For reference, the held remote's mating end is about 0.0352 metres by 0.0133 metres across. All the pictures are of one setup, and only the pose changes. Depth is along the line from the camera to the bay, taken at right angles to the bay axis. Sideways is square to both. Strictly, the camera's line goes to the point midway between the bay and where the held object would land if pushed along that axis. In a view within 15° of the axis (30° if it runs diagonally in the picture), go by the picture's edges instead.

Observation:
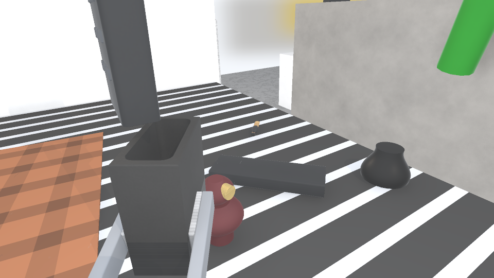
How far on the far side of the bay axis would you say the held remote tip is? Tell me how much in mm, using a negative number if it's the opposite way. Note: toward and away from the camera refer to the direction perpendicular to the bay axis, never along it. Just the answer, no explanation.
12.0

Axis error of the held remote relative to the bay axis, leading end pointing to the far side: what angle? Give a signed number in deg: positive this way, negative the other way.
0

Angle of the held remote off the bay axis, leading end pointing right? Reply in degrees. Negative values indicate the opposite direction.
0

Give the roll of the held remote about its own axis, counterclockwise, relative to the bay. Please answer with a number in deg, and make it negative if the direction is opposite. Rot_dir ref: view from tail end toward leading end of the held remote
30

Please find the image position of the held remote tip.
(134, 110)

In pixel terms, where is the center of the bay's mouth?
(162, 136)

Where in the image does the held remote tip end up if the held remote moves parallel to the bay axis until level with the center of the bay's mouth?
(137, 128)

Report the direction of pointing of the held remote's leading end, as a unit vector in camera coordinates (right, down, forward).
[0.00, 0.91, 0.42]

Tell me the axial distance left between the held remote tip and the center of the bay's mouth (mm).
7.8 mm

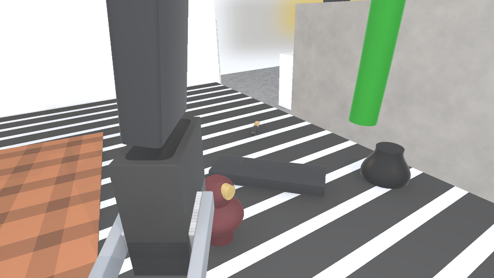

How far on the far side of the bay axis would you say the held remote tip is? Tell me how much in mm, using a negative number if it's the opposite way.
-2.3

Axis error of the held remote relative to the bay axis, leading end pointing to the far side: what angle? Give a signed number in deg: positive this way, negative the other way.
5

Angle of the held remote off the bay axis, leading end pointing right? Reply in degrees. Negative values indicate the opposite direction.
-6

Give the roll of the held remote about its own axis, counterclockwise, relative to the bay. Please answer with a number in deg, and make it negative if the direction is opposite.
-3

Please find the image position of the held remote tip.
(158, 123)

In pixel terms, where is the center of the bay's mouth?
(162, 136)

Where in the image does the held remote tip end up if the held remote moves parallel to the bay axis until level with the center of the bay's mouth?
(160, 138)

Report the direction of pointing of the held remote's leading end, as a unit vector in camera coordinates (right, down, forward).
[-0.12, 0.88, 0.46]

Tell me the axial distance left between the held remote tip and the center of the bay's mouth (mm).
6.2 mm

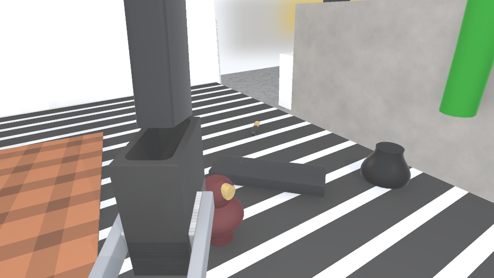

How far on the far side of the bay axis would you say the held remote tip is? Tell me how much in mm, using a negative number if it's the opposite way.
6.9

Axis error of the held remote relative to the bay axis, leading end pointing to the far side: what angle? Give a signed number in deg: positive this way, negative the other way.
-11

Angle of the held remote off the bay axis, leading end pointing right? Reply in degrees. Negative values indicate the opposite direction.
-3

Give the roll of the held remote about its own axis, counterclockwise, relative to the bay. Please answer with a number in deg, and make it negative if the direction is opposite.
0

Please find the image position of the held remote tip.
(168, 120)

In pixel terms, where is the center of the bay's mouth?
(162, 136)

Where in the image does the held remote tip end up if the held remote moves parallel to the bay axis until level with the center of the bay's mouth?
(169, 128)

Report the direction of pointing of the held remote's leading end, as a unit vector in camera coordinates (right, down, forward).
[0.01, 0.97, 0.23]

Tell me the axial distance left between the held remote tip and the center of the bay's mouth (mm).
3.8 mm

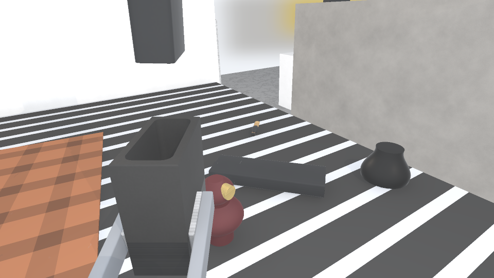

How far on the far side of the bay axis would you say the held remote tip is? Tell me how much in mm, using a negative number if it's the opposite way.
13.7

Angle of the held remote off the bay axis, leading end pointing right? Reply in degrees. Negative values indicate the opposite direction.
-2

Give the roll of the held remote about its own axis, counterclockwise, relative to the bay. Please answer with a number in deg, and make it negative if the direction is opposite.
6

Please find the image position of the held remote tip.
(163, 55)

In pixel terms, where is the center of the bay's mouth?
(162, 136)

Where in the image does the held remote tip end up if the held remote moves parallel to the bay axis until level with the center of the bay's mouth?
(171, 122)

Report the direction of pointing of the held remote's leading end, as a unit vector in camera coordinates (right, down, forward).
[-0.03, 0.91, 0.42]

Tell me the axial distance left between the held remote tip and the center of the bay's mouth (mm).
28.2 mm

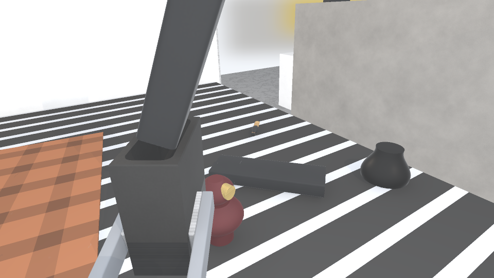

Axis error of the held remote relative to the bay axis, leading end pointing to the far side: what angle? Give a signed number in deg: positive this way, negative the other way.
10

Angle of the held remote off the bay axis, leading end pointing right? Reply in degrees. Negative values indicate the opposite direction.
-19

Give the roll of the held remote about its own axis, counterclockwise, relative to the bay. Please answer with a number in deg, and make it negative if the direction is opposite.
3

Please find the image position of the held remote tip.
(166, 121)

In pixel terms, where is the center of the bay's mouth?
(162, 136)

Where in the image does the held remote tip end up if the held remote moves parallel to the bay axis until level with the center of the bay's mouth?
(168, 136)

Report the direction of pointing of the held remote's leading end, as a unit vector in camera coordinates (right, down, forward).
[-0.37, 0.82, 0.44]

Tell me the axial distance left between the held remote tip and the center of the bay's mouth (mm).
5.9 mm

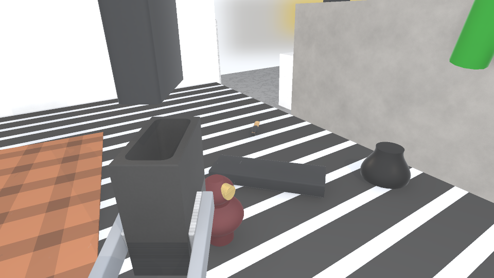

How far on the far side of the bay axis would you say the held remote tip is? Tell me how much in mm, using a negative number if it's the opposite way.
0.0

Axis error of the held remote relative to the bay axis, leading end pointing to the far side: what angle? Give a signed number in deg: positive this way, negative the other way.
0

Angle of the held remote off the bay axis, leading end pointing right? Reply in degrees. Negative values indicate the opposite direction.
0

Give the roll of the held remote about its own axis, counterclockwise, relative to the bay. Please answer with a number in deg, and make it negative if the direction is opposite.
0

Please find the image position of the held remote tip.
(155, 89)

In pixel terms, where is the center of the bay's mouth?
(162, 136)

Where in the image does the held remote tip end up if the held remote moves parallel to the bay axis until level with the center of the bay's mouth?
(162, 136)

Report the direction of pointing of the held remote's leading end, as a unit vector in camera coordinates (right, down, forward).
[0.00, 0.91, 0.42]

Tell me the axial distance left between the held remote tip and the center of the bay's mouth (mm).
18.4 mm

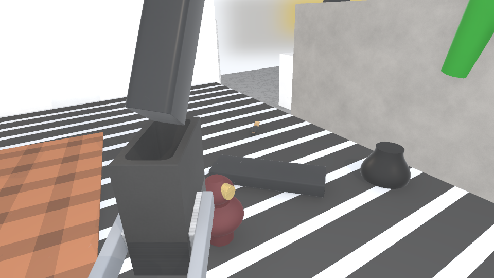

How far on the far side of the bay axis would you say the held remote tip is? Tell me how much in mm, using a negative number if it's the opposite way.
-7.3

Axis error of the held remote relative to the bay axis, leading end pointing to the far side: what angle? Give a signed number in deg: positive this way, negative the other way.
-25

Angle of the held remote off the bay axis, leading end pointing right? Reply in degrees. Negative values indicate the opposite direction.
-17

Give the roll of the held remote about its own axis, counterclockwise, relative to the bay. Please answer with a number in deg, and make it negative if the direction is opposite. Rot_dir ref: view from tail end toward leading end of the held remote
4

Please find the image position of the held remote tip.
(159, 118)

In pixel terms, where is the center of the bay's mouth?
(162, 136)

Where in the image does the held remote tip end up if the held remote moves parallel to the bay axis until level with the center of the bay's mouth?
(163, 143)

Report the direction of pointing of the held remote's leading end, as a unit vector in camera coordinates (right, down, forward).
[-0.14, 0.99, -0.06]

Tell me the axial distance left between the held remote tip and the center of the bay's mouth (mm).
10.1 mm

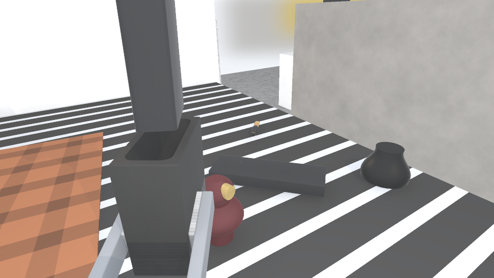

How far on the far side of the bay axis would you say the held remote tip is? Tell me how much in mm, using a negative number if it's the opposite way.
0.2

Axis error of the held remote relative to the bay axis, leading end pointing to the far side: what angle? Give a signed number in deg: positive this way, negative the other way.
-5

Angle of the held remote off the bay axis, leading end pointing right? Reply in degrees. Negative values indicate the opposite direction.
-1

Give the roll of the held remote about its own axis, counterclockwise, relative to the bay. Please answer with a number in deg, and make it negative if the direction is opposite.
9

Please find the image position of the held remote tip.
(163, 117)

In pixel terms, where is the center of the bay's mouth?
(162, 136)

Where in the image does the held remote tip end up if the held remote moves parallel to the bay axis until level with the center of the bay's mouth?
(165, 135)

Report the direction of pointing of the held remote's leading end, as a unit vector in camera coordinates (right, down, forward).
[0.01, 0.94, 0.35]

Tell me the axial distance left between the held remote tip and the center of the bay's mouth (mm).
7.6 mm
